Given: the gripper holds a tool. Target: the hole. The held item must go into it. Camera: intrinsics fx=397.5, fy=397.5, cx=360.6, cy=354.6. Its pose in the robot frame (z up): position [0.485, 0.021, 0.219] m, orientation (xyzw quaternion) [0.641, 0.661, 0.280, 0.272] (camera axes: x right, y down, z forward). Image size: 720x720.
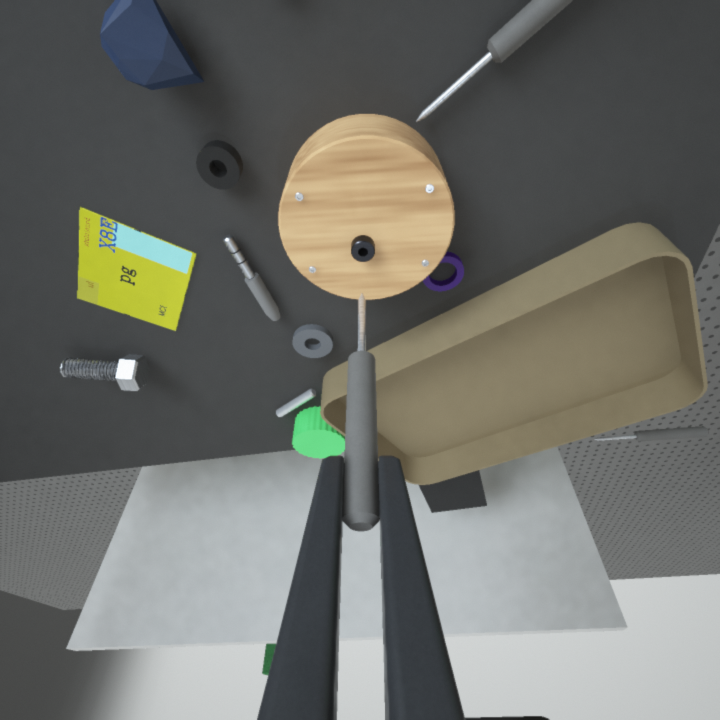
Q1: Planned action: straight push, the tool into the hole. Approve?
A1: Yes. It's lined up and straight, so push it straight in.
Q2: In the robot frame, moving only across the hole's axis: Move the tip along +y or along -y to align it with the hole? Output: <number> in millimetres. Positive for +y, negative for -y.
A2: 0.5
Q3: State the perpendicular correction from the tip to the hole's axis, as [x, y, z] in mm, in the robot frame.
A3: [-0.3, 0.5, 0.0]
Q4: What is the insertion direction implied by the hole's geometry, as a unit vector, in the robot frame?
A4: [0.00, 0.00, -1.00]
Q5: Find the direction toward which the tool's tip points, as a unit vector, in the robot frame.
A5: [-0.01, 0.00, -1.00]
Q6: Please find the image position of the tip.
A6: (362, 293)
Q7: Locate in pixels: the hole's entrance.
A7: (362, 252)
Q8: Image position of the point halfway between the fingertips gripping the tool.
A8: (361, 462)
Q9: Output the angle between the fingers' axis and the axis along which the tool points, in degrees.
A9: 1°
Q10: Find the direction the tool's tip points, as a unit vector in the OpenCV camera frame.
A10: [0.00, -0.72, 0.69]
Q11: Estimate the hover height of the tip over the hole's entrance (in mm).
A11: 34.4 mm
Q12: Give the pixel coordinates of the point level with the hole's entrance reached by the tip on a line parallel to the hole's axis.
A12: (361, 252)
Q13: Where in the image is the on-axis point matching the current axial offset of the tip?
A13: (363, 292)
